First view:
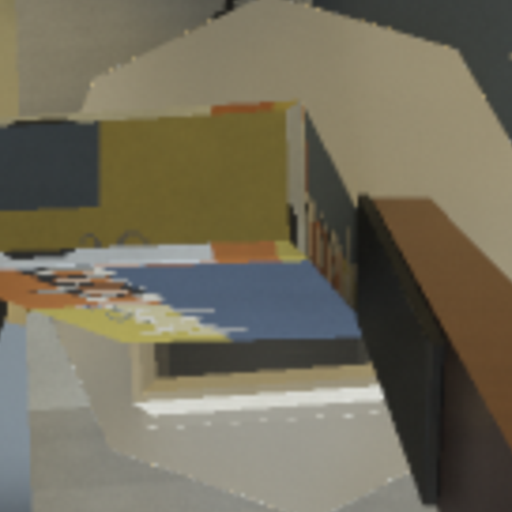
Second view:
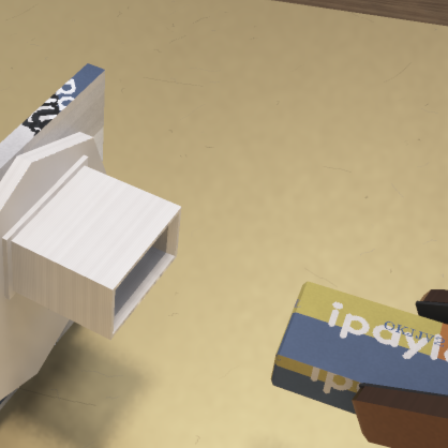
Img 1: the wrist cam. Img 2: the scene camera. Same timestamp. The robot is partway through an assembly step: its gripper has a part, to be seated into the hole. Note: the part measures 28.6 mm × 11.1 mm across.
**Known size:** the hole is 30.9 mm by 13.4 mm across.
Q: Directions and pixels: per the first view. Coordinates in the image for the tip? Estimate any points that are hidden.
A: (248,291)

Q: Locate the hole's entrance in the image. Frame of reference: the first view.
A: (260,322)

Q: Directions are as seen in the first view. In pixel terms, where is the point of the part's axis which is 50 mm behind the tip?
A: (141,212)

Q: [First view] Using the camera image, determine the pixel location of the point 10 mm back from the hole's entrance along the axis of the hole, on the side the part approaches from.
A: (259,313)

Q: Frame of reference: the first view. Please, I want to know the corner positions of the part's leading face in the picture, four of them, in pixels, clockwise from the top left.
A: (134,255), (364,246), (367,329), (134,335)

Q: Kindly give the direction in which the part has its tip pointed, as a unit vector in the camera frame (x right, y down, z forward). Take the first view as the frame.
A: [0.22, 0.25, 0.94]

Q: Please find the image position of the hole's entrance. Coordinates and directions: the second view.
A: (146,272)

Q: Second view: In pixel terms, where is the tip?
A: (287,330)

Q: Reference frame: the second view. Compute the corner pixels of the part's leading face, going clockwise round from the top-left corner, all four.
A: (302,284), (297,309), (270,378), (275,353)

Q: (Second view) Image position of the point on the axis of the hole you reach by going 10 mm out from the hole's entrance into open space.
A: (179,287)

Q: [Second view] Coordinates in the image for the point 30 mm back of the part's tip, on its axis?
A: (407,370)

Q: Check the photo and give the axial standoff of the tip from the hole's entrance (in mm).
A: 40.7 mm

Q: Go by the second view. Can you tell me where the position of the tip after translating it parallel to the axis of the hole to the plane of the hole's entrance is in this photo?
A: (148,266)

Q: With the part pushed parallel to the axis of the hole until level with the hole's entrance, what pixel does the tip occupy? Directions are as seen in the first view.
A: (253,331)

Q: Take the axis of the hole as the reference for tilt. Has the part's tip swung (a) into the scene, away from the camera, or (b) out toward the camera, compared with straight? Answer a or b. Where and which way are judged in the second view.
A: b

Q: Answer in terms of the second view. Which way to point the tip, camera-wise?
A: Away from the camera.

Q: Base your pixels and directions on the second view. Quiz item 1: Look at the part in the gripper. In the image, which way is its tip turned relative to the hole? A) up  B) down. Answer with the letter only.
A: B

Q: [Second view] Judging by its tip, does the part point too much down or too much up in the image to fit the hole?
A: down

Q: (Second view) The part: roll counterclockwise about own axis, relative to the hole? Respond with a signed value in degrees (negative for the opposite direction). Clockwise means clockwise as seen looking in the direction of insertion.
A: -4

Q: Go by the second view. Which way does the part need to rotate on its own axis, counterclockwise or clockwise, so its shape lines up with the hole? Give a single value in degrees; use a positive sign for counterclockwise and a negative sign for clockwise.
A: 4
